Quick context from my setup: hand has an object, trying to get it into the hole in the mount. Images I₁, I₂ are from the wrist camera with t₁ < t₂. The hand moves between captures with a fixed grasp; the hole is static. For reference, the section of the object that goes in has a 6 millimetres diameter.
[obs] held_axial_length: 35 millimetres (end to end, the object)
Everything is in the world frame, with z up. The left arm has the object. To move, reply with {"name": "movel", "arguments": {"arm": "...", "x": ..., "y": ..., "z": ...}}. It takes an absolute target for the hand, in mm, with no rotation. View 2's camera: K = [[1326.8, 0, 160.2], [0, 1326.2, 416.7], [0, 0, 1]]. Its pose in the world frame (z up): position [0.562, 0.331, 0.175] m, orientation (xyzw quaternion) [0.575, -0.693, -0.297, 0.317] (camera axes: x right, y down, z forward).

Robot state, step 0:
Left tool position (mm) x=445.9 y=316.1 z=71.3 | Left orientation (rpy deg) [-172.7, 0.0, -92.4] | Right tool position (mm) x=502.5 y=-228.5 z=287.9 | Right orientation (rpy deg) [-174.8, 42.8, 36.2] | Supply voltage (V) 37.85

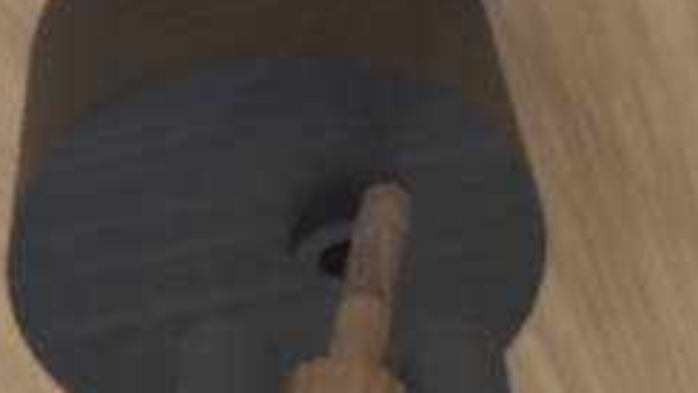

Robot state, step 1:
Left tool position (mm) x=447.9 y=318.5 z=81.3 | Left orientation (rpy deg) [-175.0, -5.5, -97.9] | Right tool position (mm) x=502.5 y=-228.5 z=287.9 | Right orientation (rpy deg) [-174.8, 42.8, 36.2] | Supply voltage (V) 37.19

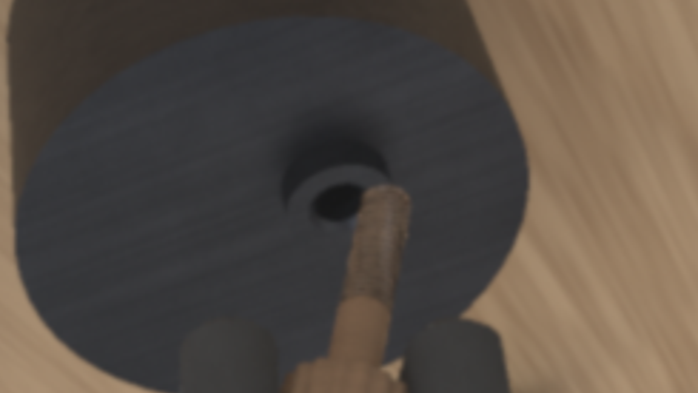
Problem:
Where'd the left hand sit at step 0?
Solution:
x=445.9 y=316.1 z=71.3

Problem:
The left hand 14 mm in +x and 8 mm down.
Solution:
{"name": "movel", "arguments": {"arm": "left", "x": 461.9, "y": 318.5, "z": 73.3}}
